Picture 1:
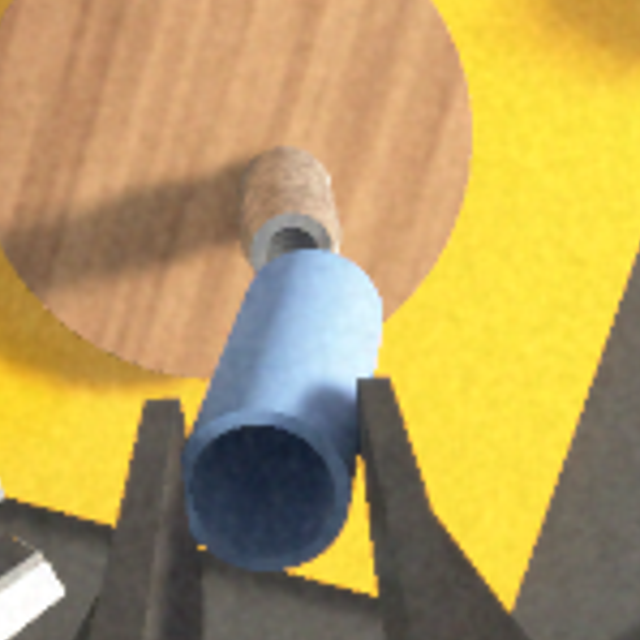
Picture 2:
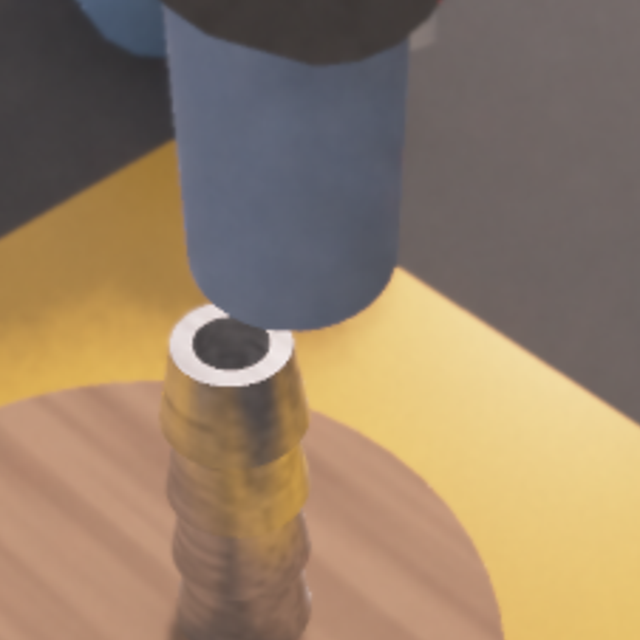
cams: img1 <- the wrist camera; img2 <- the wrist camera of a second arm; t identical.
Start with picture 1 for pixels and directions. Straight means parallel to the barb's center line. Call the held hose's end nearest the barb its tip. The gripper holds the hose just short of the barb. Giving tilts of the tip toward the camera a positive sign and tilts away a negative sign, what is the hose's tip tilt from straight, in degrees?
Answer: +3°
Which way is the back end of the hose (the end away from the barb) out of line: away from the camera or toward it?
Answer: Away from the camera
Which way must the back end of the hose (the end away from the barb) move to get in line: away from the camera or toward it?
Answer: Toward it
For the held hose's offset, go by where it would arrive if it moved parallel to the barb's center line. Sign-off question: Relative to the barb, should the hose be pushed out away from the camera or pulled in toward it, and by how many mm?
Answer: In toward the camera, 4.1 mm
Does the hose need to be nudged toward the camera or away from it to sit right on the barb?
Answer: Toward it
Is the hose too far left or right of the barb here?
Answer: right
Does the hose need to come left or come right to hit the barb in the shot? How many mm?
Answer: Left, 1.2 mm
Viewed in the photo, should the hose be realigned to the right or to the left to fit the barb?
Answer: Left
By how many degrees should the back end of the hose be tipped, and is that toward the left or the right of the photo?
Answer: 9°, toward the right.
